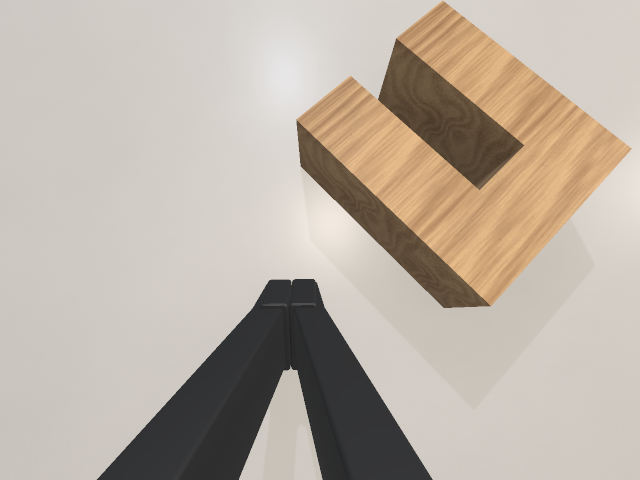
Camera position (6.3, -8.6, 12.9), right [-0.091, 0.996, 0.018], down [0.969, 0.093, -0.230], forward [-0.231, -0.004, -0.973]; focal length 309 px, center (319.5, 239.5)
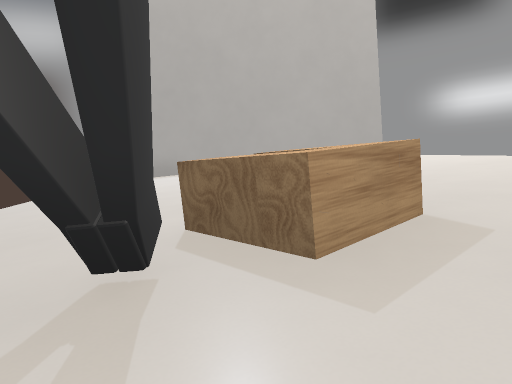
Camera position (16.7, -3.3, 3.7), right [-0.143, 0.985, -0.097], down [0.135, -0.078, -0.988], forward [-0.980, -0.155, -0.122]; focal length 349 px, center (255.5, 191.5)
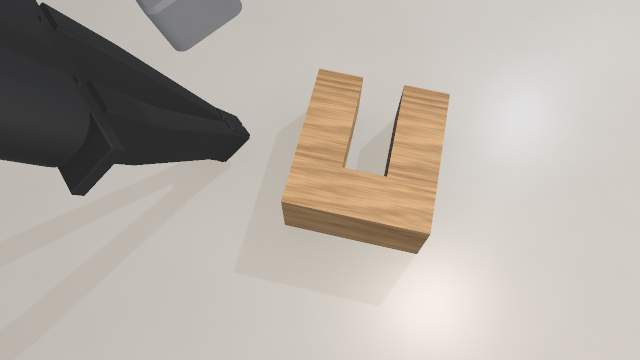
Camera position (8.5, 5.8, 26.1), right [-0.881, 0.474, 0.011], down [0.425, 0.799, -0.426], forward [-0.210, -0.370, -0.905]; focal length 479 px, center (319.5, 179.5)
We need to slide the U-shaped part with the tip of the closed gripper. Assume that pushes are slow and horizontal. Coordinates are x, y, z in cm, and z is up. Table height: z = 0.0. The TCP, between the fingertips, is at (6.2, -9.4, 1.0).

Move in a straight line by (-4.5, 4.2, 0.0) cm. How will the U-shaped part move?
It slides along with almost no turn.

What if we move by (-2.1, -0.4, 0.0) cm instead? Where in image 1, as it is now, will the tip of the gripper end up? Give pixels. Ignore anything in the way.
(289, 253)

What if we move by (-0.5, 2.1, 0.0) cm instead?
(350, 299)

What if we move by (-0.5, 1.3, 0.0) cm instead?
(327, 298)
